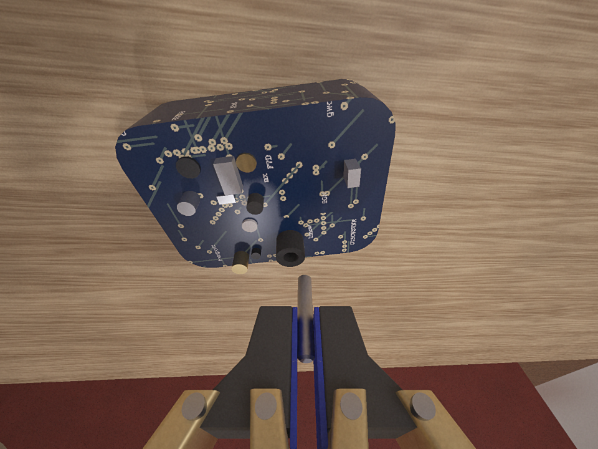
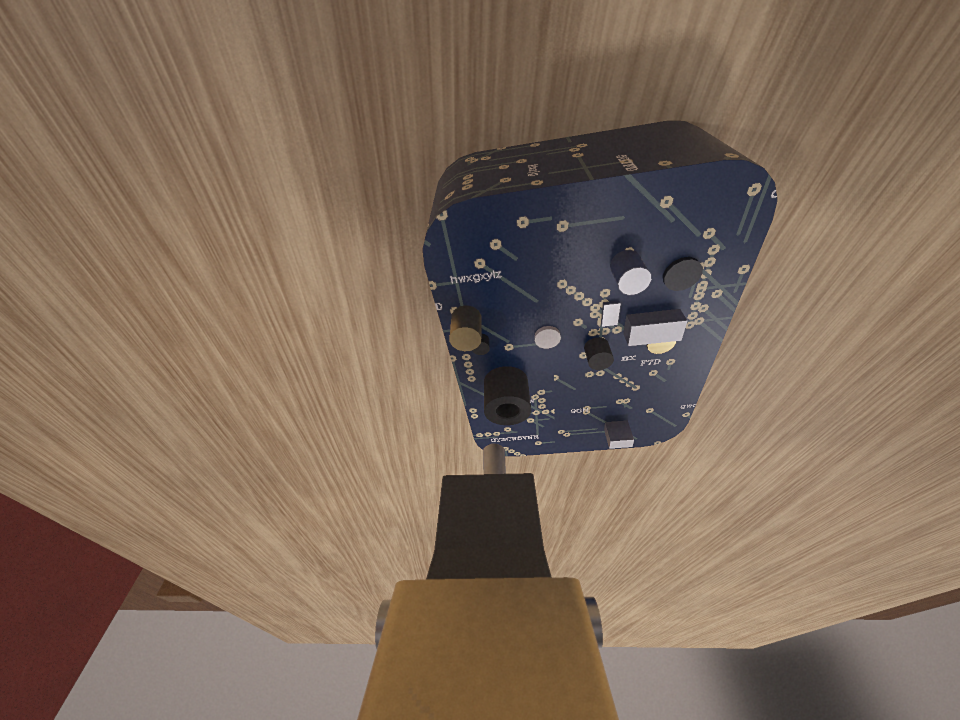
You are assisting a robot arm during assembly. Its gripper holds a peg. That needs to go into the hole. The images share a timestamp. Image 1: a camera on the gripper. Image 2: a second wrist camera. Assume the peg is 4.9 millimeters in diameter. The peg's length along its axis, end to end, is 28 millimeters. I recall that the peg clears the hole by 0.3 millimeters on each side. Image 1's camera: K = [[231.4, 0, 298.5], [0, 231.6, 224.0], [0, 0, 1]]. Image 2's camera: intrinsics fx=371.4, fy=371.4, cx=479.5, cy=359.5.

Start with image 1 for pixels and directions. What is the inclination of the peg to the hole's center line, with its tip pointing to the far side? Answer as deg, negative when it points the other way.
1
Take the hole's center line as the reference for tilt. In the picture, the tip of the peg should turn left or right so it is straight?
left
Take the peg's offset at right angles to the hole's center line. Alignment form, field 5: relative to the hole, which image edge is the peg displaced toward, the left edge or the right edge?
Right edge
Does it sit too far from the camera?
Yes.
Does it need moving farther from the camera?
No.
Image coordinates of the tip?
(304, 277)
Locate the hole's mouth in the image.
(290, 257)
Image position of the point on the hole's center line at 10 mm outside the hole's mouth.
(291, 280)
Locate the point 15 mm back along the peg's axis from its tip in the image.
(305, 317)
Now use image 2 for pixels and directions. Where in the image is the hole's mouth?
(507, 411)
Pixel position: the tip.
(493, 447)
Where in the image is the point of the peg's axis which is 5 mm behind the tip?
(494, 467)
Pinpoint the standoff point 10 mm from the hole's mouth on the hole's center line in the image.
(509, 449)
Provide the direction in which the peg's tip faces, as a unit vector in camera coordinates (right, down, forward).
[0.00, -0.66, 0.75]
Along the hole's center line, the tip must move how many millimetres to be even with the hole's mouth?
6.6 mm
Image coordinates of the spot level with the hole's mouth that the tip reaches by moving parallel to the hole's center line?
(493, 423)
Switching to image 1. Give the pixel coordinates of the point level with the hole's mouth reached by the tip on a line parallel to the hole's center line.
(303, 263)
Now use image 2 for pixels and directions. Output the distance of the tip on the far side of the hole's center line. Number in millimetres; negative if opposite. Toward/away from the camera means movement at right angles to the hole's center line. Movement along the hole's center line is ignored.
4.7
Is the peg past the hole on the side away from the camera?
Yes
